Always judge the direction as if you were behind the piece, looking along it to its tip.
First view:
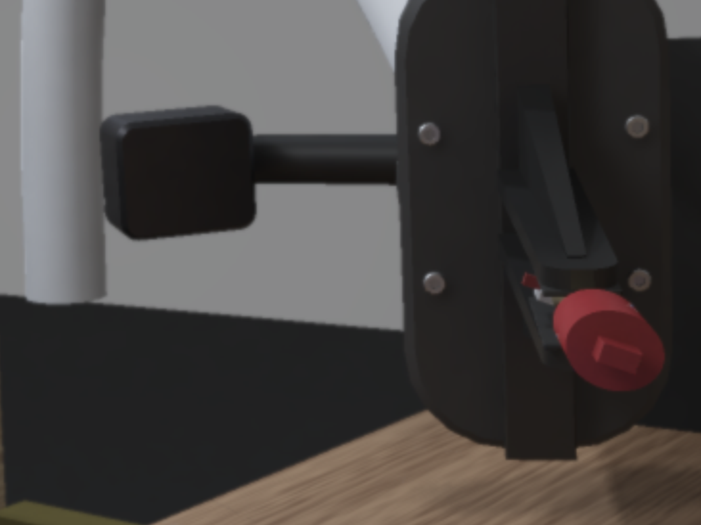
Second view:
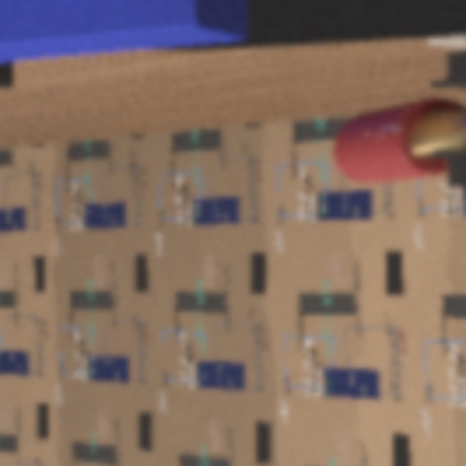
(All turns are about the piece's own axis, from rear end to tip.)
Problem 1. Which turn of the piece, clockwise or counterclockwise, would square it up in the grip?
clockwise
